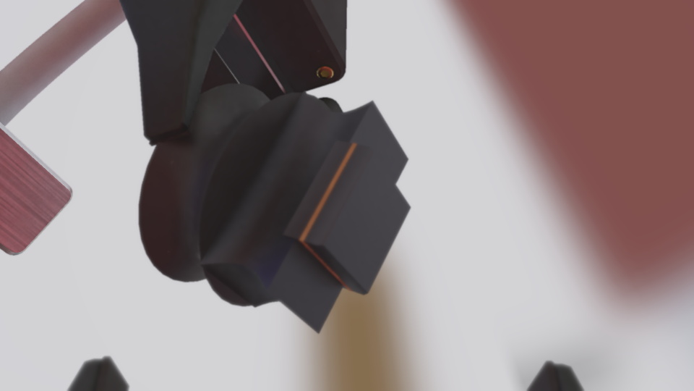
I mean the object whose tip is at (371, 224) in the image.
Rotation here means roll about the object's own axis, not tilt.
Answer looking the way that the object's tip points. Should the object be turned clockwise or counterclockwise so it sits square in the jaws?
Counterclockwise
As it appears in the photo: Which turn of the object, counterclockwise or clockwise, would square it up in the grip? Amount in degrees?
Clockwise, 4 degrees
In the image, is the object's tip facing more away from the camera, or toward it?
Toward
